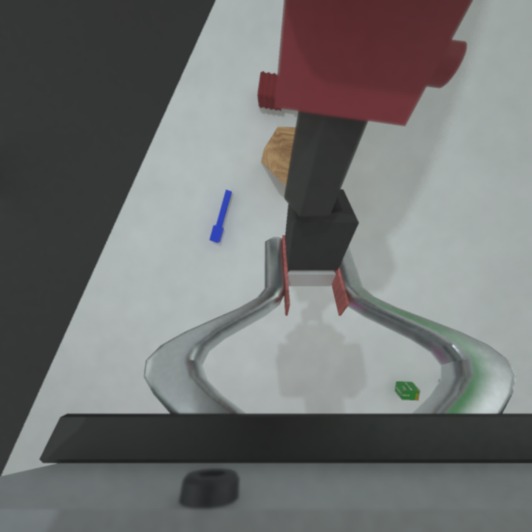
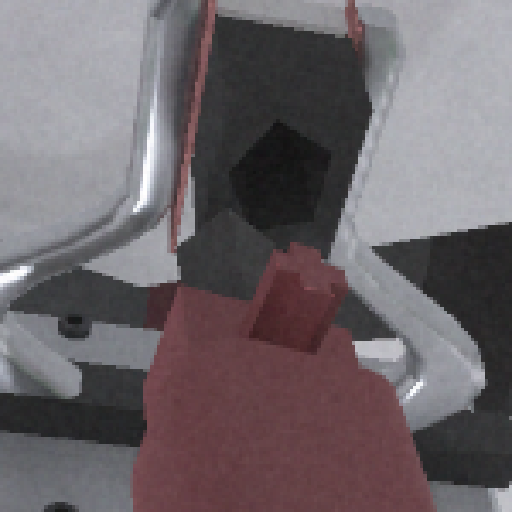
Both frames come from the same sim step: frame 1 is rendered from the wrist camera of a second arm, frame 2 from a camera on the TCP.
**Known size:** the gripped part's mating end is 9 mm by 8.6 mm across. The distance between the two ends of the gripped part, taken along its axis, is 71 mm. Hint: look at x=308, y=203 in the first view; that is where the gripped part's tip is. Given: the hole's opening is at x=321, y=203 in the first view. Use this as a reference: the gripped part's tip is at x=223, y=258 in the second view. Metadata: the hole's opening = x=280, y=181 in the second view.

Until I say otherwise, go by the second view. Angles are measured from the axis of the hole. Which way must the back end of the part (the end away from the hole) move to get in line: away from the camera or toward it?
Toward it
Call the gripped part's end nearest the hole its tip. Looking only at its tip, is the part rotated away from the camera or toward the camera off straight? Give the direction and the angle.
Toward the camera, 3°
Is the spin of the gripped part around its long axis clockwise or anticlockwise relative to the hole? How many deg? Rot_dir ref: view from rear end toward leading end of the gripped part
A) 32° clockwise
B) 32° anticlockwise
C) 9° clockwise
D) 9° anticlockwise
C
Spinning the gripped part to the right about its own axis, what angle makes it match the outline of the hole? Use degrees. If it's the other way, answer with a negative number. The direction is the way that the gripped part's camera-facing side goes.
-9
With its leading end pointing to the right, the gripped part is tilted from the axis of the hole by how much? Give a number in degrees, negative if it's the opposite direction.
-3
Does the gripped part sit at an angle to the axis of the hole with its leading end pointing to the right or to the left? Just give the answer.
Left
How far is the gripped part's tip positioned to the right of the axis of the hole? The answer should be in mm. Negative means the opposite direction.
-6
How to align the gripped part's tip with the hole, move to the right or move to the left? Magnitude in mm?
6 mm right
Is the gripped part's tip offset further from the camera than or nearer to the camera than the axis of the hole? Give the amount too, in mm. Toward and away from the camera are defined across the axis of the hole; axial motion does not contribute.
4 mm further
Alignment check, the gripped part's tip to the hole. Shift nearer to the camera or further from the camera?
Nearer
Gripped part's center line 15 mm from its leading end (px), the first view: x=337, y=103
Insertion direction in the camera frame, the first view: [0.00, 0.64, 0.77]
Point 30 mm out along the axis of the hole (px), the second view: x=313, y=383
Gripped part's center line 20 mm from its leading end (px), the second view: x=251, y=399
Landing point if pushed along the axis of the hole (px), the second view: x=221, y=238
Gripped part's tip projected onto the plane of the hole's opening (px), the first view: x=305, y=219
